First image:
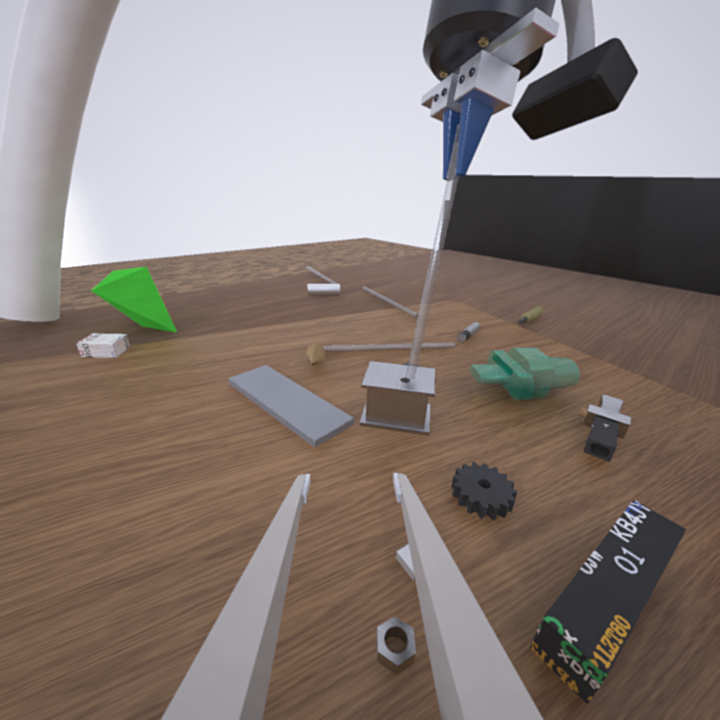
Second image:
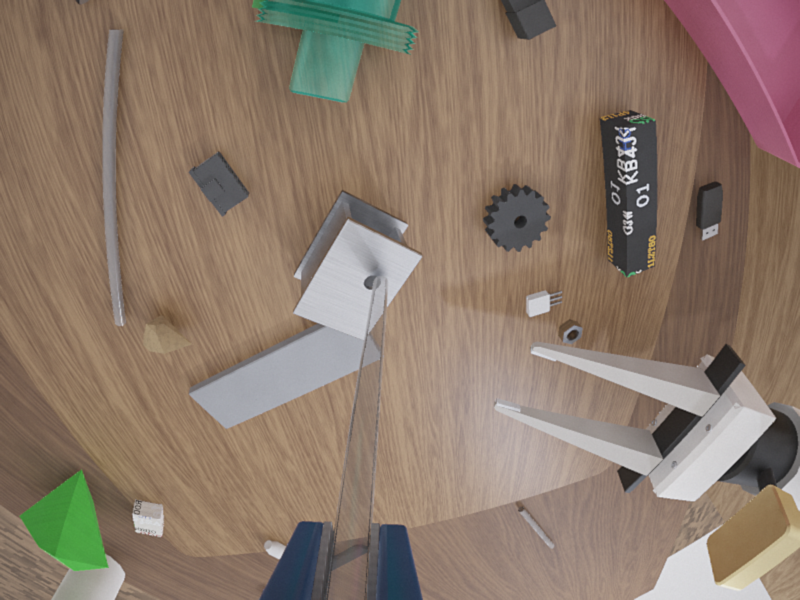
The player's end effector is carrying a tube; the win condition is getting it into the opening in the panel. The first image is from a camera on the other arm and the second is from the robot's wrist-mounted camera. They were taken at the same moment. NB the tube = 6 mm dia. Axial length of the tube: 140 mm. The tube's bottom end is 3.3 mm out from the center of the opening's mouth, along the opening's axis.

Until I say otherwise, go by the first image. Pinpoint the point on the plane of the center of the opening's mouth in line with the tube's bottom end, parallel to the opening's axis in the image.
(409, 382)
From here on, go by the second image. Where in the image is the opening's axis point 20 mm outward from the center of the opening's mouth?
(379, 311)
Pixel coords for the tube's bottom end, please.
(381, 283)
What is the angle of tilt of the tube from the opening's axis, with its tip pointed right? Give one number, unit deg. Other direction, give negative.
8
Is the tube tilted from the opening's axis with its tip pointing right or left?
right
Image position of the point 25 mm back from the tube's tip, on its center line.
(378, 306)
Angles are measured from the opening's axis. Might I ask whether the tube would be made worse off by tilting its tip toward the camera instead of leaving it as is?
No
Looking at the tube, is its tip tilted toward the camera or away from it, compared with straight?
away
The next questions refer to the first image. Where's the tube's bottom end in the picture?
(409, 377)
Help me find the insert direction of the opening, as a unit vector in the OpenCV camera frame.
[-0.03, 0.90, 0.44]
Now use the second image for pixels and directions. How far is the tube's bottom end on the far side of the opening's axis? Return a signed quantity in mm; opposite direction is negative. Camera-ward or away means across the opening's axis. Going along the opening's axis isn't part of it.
-1
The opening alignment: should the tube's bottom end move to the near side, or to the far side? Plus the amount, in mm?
1 mm to the far side
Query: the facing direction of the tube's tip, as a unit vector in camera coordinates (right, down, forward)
[0.00, -0.36, 0.93]
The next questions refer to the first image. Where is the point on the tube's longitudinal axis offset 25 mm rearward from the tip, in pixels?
(417, 340)
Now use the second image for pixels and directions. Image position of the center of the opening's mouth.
(372, 282)
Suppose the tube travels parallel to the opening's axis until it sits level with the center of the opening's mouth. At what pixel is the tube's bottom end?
(379, 279)
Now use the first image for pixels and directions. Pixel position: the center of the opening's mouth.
(405, 380)
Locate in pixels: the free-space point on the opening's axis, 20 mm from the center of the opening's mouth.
(408, 352)
